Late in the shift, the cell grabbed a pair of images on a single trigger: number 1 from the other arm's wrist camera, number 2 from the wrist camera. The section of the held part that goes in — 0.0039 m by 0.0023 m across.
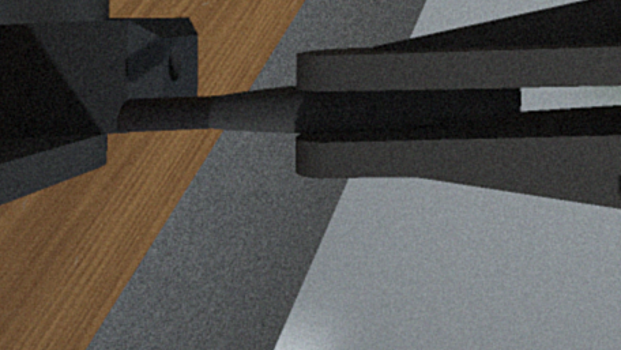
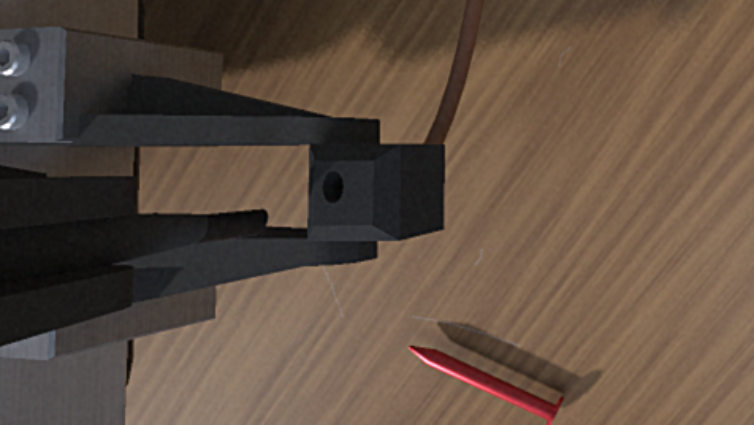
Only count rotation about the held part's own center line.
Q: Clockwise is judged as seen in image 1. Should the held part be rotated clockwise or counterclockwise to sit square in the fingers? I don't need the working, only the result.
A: Counterclockwise
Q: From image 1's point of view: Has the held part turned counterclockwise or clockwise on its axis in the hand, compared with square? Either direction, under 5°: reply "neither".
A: Clockwise
